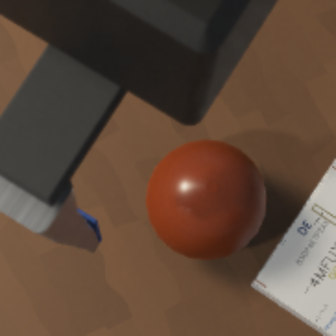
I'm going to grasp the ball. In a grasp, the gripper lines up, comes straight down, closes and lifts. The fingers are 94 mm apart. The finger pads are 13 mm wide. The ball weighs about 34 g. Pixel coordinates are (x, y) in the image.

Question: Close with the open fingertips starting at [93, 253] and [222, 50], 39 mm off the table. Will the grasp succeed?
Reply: No
